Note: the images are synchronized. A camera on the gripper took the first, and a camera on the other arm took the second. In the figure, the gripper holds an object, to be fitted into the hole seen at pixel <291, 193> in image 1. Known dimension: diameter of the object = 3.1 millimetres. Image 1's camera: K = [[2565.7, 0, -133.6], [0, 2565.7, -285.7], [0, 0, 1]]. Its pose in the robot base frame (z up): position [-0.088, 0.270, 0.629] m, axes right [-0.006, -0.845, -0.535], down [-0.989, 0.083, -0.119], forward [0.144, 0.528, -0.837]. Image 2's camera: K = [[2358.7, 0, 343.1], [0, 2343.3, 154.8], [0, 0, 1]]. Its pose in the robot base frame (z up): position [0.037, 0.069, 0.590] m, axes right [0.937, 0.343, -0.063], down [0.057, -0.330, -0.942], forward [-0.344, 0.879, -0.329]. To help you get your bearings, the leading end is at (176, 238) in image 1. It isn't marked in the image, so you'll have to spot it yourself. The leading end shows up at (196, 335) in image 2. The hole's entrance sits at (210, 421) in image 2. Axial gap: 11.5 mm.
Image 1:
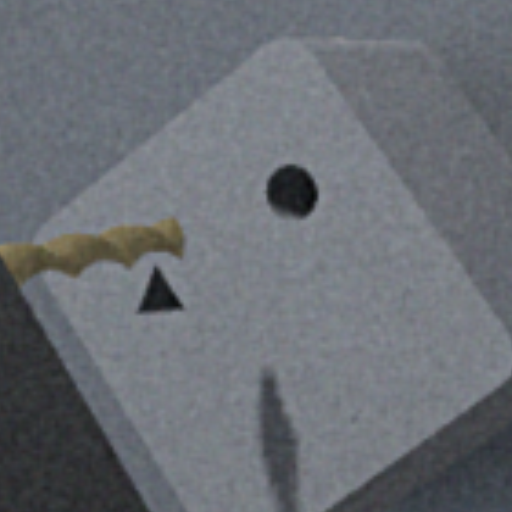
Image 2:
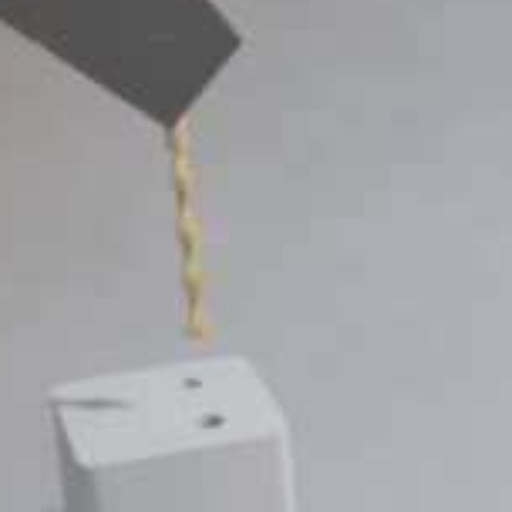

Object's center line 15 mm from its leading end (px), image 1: (76, 255)
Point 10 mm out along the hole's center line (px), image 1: (238, 198)
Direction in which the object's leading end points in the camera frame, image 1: [0.56, 0.09, 0.82]
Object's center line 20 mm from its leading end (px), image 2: (183, 206)
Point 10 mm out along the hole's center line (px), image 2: (204, 359)
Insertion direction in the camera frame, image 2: [0.06, 0.94, 0.33]
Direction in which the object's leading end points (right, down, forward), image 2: [0.08, 0.95, 0.29]
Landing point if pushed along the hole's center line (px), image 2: (203, 407)
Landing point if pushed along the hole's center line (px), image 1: (240, 230)

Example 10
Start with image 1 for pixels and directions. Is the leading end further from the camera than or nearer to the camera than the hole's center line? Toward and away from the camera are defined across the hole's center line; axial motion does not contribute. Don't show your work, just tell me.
Further

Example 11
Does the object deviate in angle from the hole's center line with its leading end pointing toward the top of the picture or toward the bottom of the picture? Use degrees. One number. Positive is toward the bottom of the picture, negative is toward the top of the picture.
-1

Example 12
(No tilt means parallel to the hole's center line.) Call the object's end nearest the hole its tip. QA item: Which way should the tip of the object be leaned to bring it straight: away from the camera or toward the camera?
The tip should be leaned 2° away from the camera.
